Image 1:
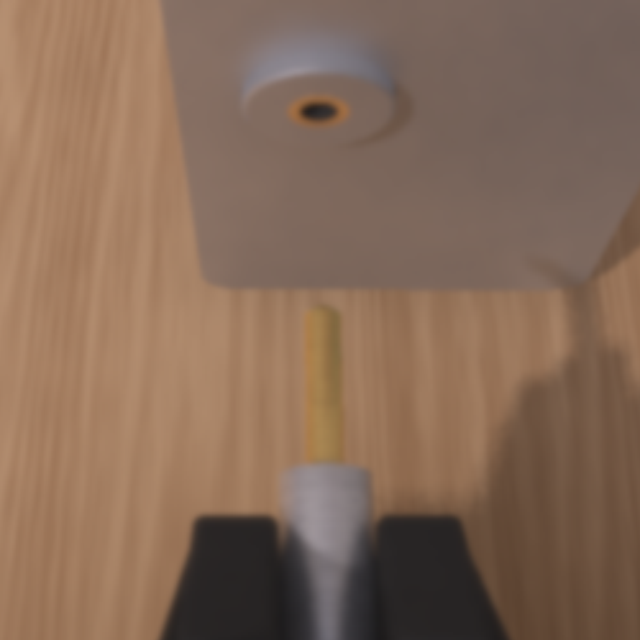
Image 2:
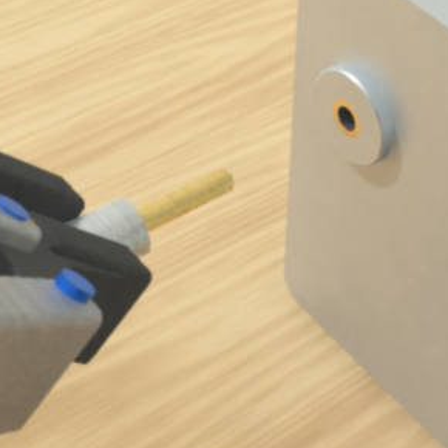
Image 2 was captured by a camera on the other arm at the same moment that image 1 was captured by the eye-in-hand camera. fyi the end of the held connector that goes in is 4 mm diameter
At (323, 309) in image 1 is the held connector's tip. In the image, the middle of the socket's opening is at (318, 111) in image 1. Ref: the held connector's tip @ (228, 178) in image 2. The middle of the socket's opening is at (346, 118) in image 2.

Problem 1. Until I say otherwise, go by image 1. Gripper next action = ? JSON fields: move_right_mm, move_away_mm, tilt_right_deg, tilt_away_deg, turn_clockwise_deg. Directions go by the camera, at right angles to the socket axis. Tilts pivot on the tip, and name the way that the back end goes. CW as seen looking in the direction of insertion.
{"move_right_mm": -0.2, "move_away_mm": -0.1, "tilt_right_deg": 0, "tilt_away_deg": 0, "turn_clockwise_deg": 0}
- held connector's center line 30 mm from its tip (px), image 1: (327, 600)
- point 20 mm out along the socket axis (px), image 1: (320, 266)
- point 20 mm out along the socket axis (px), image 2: (253, 164)
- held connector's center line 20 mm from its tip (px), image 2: (121, 231)
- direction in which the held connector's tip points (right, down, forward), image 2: [0.76, -0.42, 0.50]
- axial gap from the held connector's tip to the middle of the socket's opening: 0.025 m
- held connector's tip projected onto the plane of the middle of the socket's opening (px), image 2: (347, 119)
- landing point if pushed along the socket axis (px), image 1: (320, 111)
